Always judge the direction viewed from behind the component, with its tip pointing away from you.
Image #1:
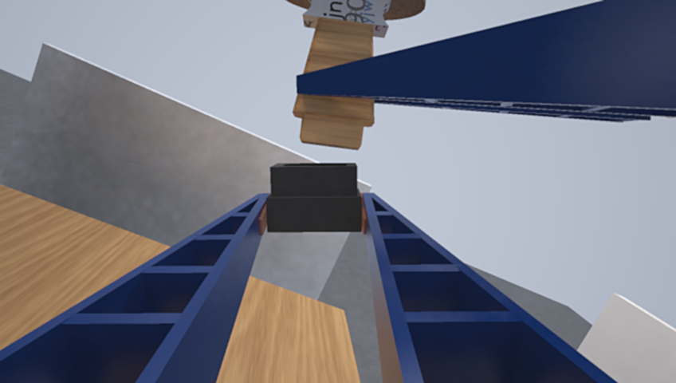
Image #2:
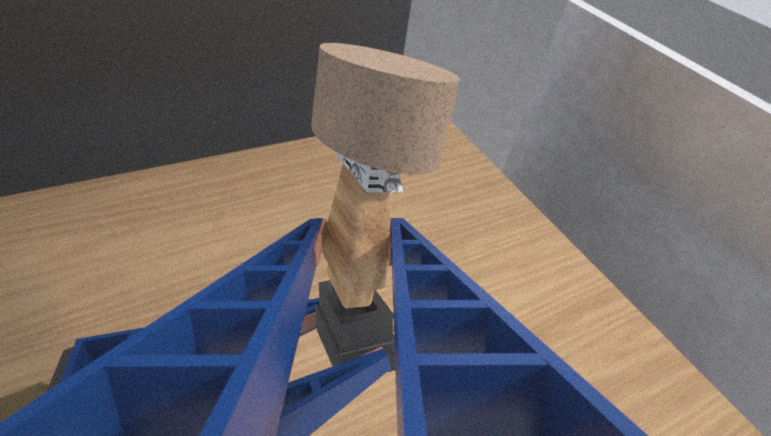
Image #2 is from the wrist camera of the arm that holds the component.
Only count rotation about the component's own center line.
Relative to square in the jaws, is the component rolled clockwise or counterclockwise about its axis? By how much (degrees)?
22° counterclockwise

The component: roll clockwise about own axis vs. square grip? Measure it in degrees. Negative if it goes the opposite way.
-22
